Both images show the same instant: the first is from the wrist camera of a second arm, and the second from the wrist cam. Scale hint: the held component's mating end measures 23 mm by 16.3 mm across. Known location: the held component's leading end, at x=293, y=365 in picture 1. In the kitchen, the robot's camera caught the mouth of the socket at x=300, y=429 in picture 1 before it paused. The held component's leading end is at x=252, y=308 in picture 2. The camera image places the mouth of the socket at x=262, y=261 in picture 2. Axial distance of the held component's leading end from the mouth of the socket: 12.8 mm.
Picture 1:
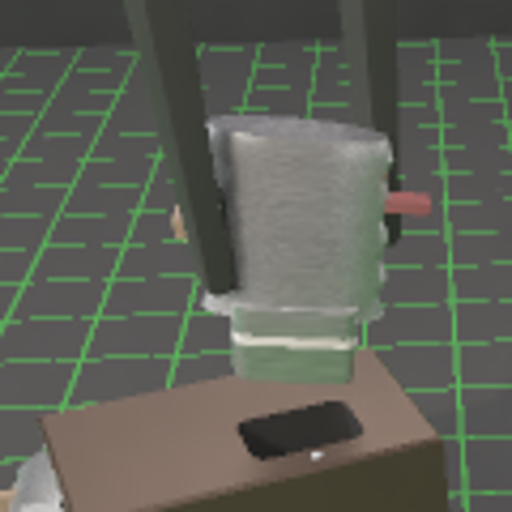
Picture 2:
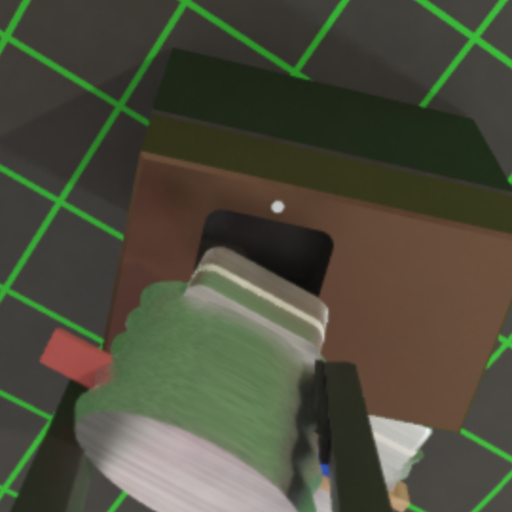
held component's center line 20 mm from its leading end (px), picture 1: x=295, y=269
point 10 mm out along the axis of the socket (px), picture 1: x=293, y=385
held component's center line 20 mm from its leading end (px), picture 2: x=229, y=371
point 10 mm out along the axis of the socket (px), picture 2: x=262, y=288
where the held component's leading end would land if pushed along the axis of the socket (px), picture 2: x=253, y=272
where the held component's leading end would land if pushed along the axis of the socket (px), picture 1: x=301, y=422

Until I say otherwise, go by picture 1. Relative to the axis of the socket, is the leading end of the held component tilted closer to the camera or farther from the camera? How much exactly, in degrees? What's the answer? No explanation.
2 deg closer

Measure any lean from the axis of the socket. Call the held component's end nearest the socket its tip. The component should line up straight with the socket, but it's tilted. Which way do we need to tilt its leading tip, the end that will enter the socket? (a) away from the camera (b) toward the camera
a

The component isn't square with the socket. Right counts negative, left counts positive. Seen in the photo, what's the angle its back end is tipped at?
-9°

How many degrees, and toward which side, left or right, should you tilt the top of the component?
9 degrees, left

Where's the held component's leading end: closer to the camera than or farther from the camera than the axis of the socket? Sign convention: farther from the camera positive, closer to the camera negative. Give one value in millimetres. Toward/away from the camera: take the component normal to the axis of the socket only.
2.7

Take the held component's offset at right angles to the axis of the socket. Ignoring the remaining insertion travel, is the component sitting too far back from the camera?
Yes.

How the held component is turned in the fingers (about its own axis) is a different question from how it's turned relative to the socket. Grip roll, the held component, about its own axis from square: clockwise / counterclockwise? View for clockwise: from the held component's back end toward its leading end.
clockwise

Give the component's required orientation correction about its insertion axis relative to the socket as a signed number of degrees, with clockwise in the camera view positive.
-14°

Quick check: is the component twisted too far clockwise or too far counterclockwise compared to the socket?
clockwise
